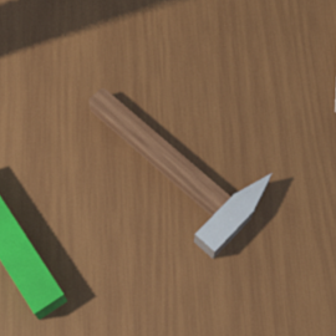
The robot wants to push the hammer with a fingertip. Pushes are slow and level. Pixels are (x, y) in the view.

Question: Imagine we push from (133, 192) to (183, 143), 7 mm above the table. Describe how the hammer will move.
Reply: It slides, and turns clockwise by about 25° (seen from above).
